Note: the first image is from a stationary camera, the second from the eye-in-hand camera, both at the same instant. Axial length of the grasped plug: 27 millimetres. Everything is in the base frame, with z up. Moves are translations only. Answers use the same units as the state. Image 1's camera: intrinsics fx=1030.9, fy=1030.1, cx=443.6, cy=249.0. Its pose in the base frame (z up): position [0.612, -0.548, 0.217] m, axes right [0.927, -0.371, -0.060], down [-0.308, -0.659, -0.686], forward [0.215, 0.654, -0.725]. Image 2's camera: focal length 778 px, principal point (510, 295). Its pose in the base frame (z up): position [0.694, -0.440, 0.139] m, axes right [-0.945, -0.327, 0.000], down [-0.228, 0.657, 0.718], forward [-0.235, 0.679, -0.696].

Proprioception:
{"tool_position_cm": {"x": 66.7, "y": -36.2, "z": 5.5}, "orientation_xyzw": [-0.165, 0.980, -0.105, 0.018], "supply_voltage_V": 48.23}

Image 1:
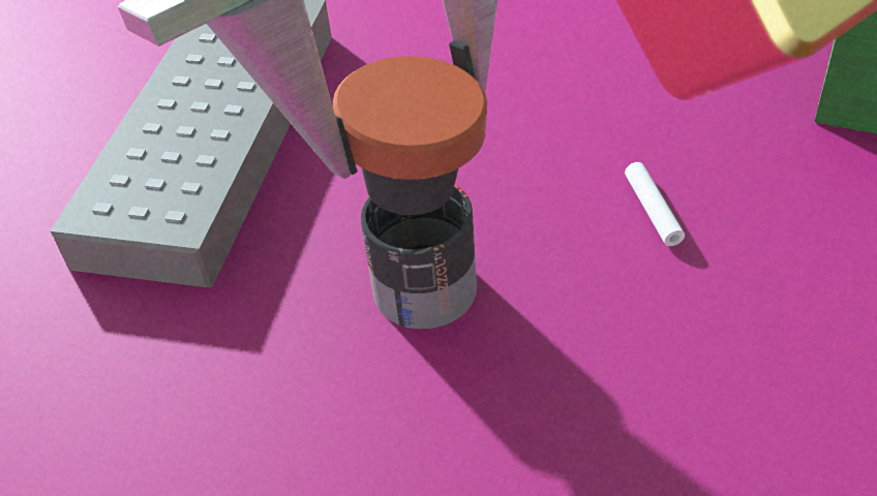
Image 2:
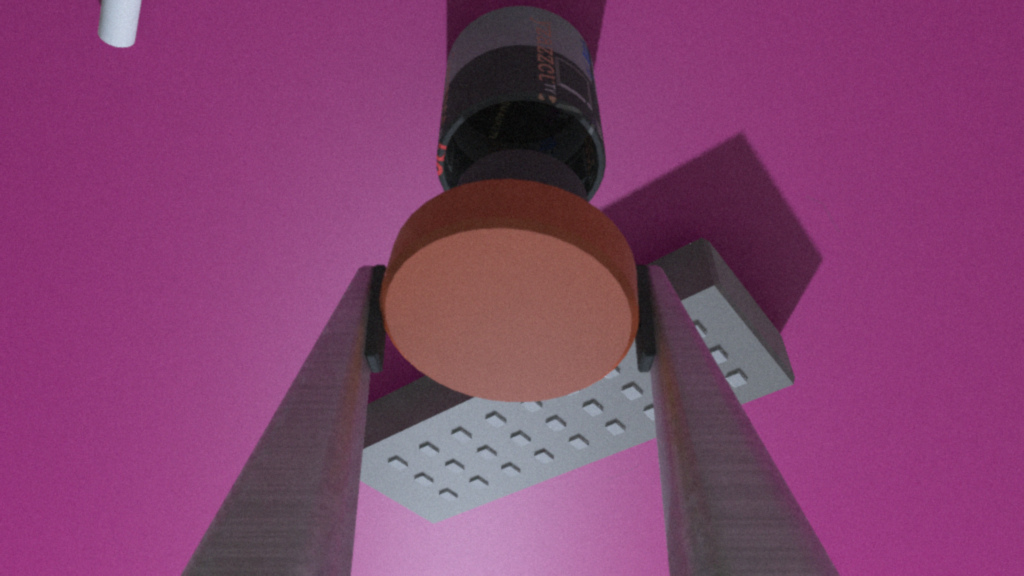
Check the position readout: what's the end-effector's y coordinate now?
-36.2 cm
